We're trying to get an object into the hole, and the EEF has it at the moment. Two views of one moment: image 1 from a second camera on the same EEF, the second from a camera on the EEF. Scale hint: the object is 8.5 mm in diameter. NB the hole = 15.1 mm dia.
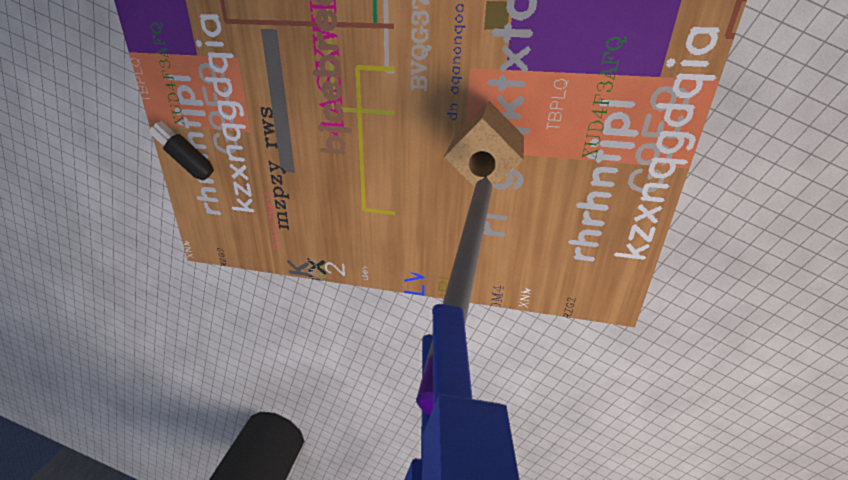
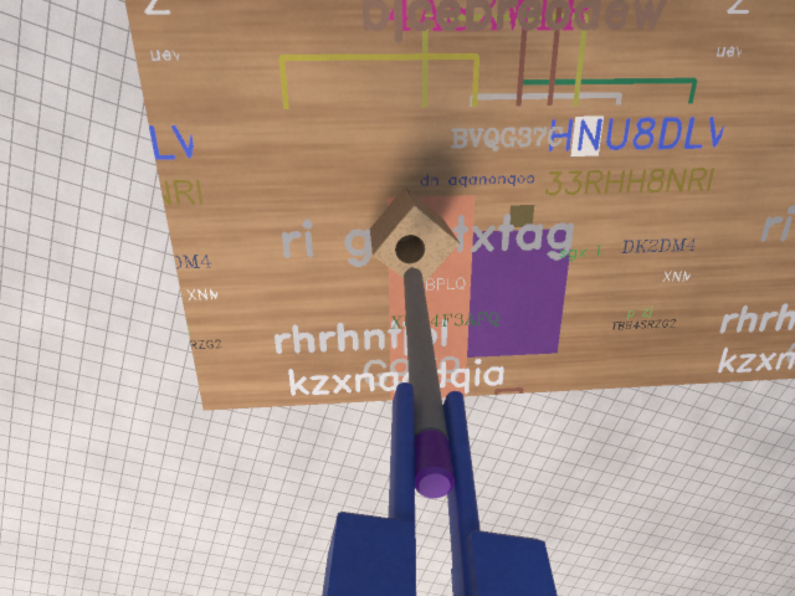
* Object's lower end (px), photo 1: (486, 176)
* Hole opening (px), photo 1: (482, 164)
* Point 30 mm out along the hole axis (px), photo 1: (476, 182)
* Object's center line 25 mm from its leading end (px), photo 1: (481, 198)
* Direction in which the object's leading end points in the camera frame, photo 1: [0.23, -0.53, 0.82]
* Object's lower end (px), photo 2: (412, 267)
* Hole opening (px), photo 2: (410, 249)
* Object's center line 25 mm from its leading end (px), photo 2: (414, 286)
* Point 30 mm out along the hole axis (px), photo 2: (417, 269)
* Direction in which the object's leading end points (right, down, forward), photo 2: [-0.01, -0.38, 0.93]
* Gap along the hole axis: 17 mm
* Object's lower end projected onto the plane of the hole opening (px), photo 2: (408, 256)
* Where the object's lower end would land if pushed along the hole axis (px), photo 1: (488, 166)
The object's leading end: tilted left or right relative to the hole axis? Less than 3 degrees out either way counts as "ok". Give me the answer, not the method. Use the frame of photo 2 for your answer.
Right
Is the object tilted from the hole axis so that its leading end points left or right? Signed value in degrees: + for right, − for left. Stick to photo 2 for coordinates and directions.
4
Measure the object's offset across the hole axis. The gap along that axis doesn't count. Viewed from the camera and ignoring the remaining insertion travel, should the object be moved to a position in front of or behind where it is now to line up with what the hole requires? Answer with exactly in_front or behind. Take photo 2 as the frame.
in_front
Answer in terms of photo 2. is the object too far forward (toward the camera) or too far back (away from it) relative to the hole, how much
too far back, 3 mm
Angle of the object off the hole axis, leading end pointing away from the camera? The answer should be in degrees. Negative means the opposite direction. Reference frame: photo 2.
2
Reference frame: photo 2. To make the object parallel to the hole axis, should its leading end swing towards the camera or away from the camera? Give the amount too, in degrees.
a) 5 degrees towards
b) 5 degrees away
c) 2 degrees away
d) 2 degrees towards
d
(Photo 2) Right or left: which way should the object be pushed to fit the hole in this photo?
It should be pushed to the right.
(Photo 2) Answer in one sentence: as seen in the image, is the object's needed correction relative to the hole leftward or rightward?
Its needed correction is rightward.
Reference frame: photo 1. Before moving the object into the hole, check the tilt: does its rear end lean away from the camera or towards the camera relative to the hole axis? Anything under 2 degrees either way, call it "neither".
Away
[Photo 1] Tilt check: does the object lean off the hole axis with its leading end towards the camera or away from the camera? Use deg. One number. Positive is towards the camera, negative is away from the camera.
4
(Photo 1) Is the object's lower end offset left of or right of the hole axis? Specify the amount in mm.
Right, 4 mm
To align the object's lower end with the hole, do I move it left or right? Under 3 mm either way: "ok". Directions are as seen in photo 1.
Left
